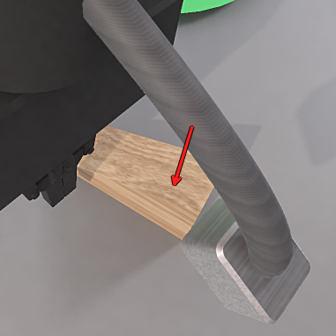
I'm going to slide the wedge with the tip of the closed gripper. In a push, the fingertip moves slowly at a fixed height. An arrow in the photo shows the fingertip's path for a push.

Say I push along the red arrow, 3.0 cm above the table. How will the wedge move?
It slides, and turns clockwise by about 30° (seen from above).
